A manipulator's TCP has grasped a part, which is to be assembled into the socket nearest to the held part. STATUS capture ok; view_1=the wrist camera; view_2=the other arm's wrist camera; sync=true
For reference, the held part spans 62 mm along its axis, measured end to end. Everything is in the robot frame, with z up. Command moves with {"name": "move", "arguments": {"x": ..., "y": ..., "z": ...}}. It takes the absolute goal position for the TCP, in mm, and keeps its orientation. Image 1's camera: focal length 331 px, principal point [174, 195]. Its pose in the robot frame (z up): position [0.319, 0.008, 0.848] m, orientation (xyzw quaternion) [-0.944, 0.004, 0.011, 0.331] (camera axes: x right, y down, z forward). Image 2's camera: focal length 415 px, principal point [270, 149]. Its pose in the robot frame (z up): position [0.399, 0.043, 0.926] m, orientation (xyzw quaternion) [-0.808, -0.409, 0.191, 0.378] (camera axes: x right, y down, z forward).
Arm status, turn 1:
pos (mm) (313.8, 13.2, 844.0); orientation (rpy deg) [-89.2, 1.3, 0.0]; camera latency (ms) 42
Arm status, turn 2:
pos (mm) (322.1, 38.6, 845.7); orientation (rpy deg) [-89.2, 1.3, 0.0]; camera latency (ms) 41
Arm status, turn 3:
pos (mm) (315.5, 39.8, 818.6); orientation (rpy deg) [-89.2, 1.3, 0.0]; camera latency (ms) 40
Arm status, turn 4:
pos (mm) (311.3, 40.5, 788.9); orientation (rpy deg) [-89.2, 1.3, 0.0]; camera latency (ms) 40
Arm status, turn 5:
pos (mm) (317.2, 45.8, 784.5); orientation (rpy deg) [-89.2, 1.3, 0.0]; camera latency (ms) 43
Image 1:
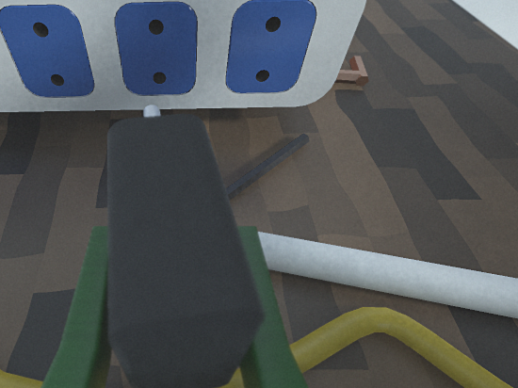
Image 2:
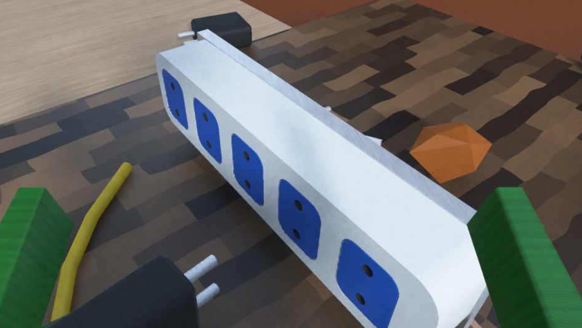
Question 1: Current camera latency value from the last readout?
43 ms

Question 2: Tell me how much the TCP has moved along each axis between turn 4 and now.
(5.9, 5.3, -4.4)

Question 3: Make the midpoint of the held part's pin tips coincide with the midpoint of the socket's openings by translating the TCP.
{"name": "move", "arguments": {"x": 317.5, "y": 86.8, "z": 788.0}}
